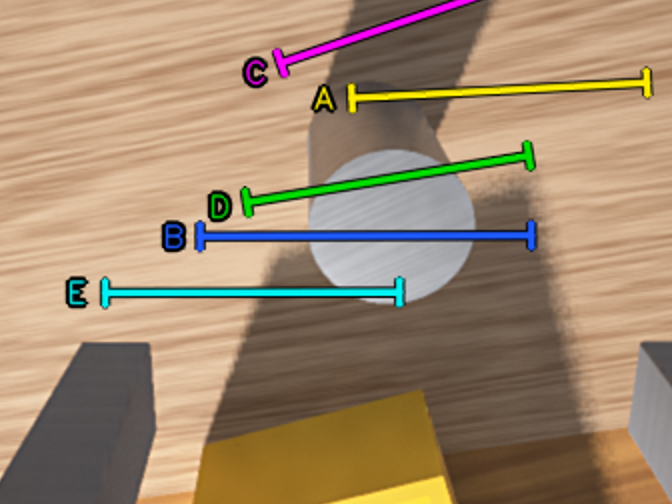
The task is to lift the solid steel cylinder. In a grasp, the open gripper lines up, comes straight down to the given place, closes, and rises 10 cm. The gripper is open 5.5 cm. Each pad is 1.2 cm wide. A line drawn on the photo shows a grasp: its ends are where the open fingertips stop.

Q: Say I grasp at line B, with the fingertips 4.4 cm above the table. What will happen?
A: It's held firmly, and lifts cleanly.
